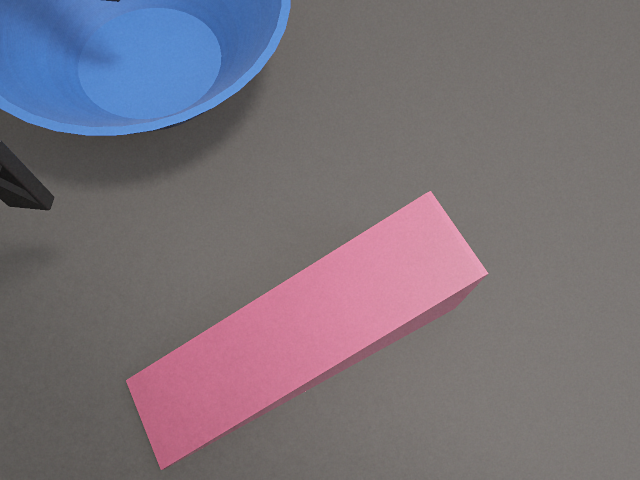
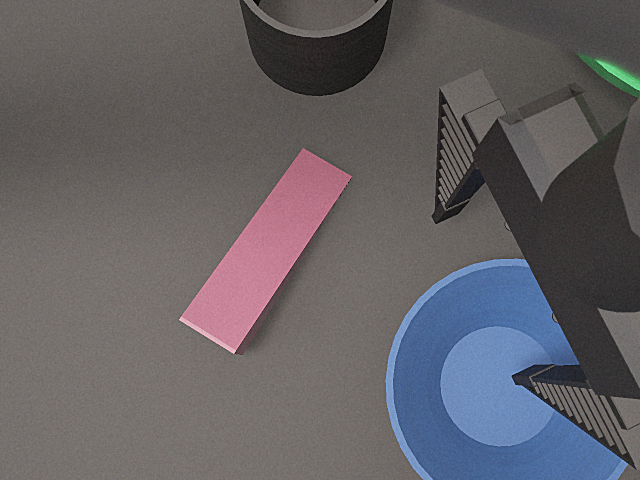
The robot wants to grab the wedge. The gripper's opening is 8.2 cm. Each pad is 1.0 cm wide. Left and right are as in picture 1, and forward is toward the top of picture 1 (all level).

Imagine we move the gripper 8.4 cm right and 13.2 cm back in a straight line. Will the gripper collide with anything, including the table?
No
